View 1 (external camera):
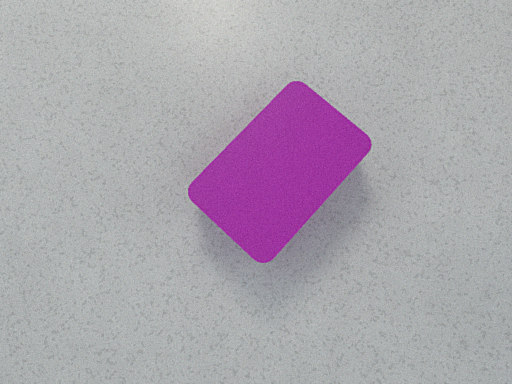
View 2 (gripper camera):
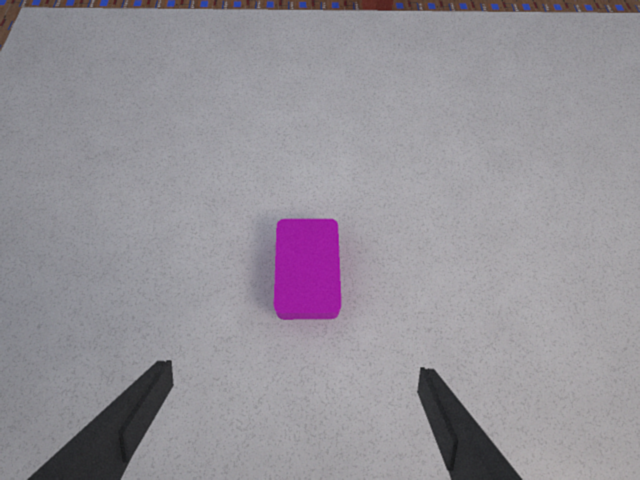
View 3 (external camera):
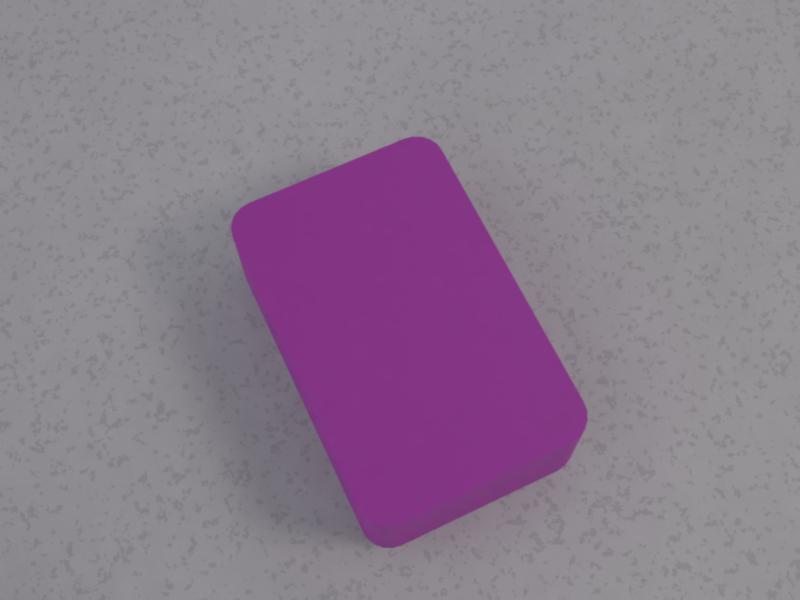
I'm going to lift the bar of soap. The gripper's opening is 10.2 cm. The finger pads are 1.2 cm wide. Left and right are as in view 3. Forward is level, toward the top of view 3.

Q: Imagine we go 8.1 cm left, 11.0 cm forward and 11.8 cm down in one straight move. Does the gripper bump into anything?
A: No.
